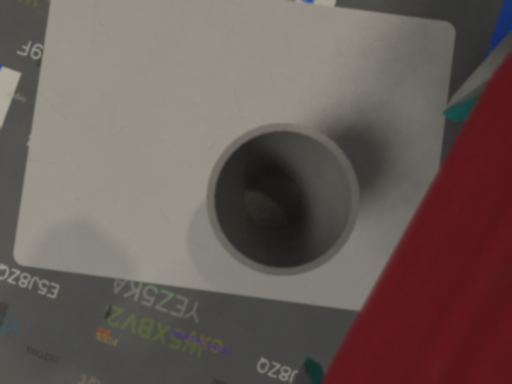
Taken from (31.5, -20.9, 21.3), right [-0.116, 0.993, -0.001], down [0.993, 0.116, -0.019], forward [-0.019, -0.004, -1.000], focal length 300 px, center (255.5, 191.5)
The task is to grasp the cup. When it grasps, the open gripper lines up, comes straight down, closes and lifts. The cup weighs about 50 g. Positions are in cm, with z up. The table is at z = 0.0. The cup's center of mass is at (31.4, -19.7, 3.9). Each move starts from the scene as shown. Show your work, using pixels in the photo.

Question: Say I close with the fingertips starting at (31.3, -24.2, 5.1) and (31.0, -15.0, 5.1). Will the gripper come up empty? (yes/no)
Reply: Open fingertips: (195, 186) and (365, 201)
Their height above the table: 5.1 cm
Way in: clear.
The fingers overlap it by 3.1 cm from their tips.
Width at the pads: 6.5 cm
Once gripped, the pads press on it about 10° from head-on.
Weight: about 50 g
Center of mass: (276, 198), 0.3 cm horizontally from the middle of where it's gripped
The pads can hold that.
Answer: no

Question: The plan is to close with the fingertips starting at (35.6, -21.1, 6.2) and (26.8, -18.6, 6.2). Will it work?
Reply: Open fingertips: (243, 279) and (312, 111)
Their height above the table: 6.2 cm
Way in: clear.
The fingers overlap it by 2.1 cm from their tips.
Width at the pads: 6.5 cm
Once gripped, the pads press on it head-on.
Weight: about 50 g
Center of mass: (276, 198), 0.2 cm horizontally from the middle of where it's gripped
The pads can hold that.
Answer: Yes.

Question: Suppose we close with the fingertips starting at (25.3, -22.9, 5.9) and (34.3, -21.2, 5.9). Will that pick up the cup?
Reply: Open fingertips: (231, 74) and (243, 252)
Their height above the table: 5.9 cm
Way in: a finger hits the cup at (246, 263).
Answer: No
